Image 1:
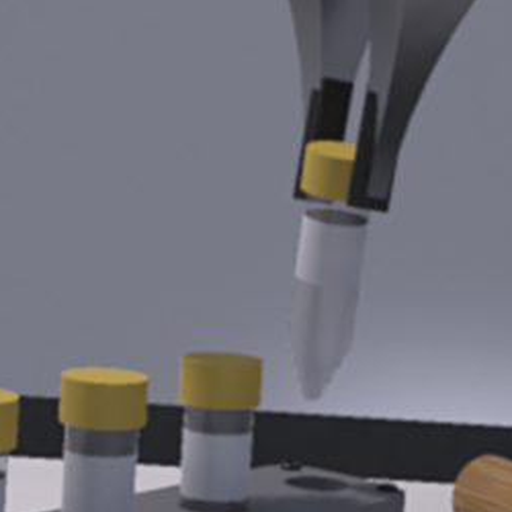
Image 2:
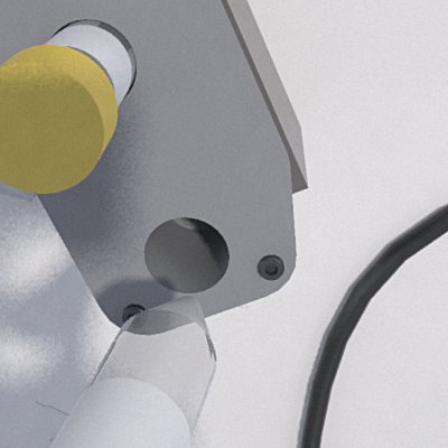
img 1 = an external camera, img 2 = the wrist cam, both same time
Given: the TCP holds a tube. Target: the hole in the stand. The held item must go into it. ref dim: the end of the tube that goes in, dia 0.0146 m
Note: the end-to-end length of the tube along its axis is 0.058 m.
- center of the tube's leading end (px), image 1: (310, 398)
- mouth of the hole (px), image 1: (317, 483)
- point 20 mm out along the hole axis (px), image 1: (323, 396)
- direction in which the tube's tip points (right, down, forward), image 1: [-0.13, 0.96, 0.24]
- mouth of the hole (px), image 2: (186, 256)
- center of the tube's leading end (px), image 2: (188, 305)
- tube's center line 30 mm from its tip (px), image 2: (126, 438)
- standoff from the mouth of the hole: 19.4 mm
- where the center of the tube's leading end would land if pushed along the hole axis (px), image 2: (199, 246)
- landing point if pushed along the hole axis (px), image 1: (305, 481)

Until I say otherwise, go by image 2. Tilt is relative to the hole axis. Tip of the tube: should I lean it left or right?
Left.

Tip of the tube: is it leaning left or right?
Right.

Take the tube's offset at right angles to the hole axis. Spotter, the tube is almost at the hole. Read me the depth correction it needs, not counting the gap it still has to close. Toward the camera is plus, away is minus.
-2.3 mm
